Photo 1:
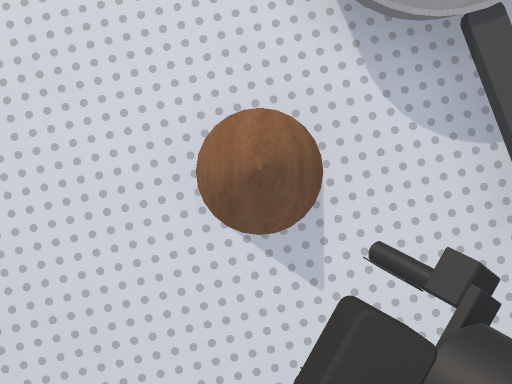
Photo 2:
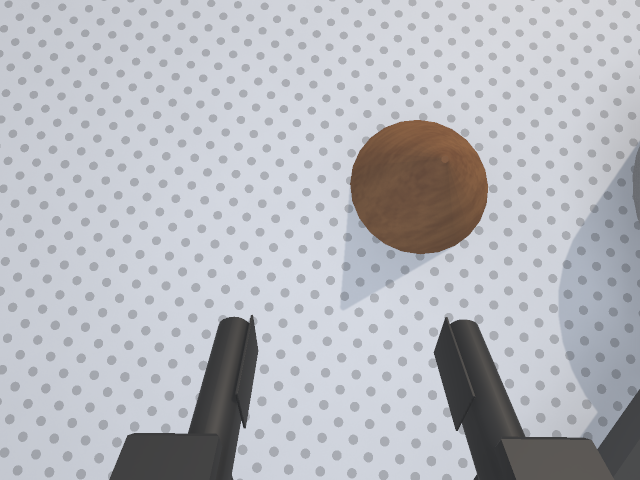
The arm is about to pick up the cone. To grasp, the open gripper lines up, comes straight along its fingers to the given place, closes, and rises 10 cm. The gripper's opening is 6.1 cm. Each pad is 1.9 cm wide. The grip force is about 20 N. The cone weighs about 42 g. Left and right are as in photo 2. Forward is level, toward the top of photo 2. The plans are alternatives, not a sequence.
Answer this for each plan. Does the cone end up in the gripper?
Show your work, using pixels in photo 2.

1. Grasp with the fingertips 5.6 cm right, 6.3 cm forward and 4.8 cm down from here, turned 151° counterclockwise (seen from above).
Open fingertips: [398, 158] and [509, 218]
Their height above the table: 2.8 cm
Way in: a finger hits the cone at [402, 149].
Answer: No

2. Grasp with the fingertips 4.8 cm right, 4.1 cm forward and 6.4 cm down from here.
Open fingertips: [370, 237] and [486, 239]
Their height above the table: 1.2 cm
Way in: clear.
Between the pads: nothing. They close 0.2 cm short of it.
Answer: No
